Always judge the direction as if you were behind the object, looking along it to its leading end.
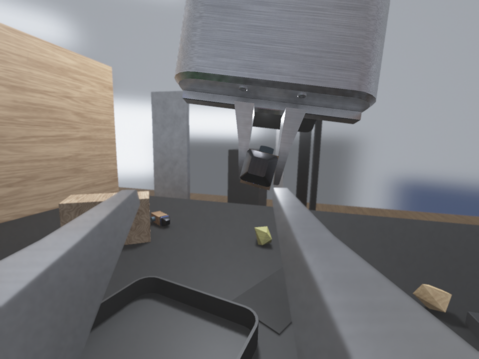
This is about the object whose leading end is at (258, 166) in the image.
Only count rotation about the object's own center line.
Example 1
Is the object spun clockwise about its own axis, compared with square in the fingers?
No
